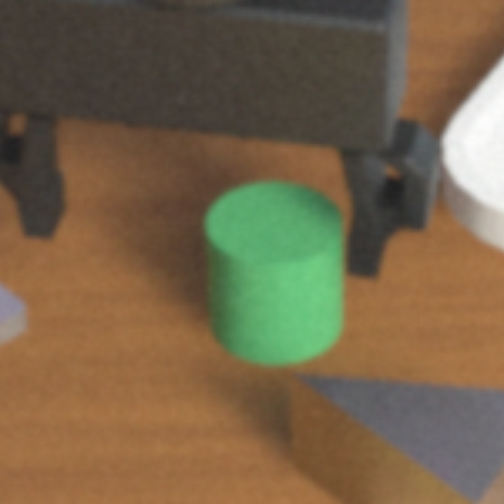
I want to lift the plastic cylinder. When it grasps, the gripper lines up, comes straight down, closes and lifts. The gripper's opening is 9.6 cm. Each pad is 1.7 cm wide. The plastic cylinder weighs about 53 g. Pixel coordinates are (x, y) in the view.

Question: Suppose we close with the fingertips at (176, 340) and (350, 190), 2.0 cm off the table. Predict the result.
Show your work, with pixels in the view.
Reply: Way in: clear.
The fingers overlap it by 2.0 cm from their tips.
Width at the pads: 4.2 cm
Once gripped, the pads press on it head-on.
Weight: about 53 g
Center of mass: (275, 272), 0.5 cm horizontally from the middle of where it's gripped
The pads can hold that.
Answer: It's held firmly, and lifts cleanly.
